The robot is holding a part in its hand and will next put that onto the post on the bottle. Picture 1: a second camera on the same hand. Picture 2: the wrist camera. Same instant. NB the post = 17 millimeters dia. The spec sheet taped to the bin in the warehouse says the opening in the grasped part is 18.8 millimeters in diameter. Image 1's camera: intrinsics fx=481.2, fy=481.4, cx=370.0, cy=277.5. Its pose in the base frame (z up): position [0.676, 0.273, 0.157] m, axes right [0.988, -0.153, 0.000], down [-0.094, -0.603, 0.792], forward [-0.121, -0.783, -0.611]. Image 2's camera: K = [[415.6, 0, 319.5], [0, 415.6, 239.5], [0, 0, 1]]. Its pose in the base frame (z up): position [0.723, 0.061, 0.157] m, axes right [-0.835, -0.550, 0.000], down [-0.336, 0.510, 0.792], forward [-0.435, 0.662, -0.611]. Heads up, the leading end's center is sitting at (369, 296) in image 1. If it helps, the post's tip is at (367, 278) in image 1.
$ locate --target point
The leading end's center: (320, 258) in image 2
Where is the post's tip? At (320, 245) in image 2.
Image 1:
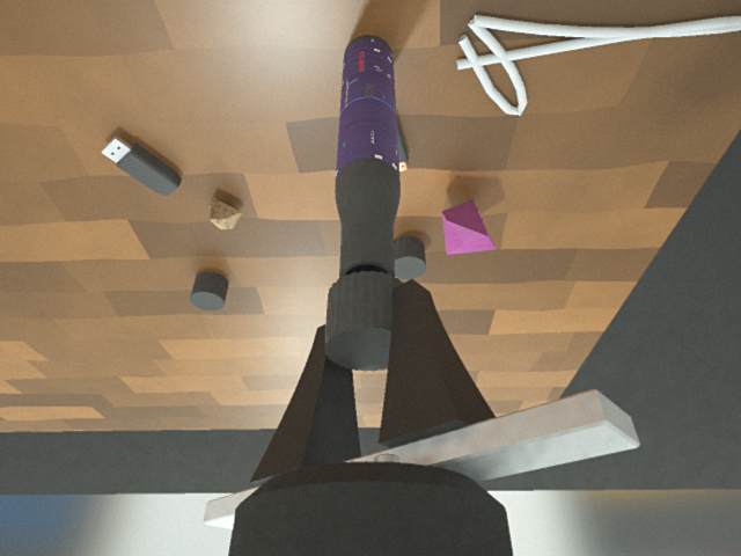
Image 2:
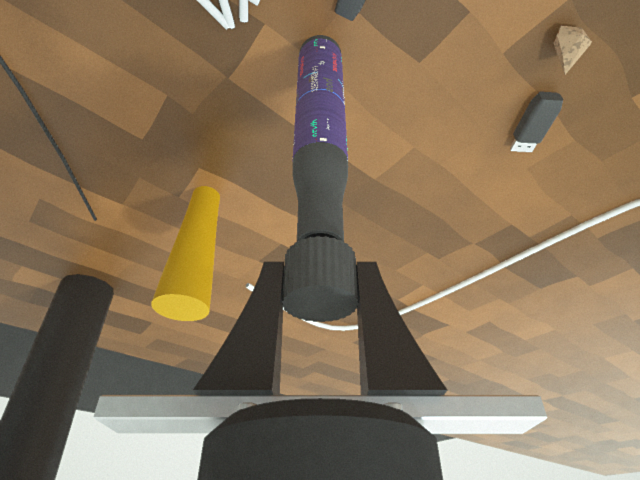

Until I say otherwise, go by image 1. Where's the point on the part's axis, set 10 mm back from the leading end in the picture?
(368, 325)
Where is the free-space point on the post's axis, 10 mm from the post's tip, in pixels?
(367, 306)
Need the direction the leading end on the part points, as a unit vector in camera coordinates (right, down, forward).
[0.00, -0.79, 0.61]
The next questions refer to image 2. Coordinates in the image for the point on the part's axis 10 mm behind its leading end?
(320, 282)
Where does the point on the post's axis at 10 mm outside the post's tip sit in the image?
(320, 268)
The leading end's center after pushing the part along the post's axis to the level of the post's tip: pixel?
(320, 243)
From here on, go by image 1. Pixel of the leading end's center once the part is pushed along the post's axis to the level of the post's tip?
(369, 280)
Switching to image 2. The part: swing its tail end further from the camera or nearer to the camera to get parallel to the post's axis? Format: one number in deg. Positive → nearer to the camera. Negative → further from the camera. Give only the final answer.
0.2
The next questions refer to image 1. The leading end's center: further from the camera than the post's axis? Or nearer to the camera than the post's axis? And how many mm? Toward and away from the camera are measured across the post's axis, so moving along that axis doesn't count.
Further, 0.6 mm
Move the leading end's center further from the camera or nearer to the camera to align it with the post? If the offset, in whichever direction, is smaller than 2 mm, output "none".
none
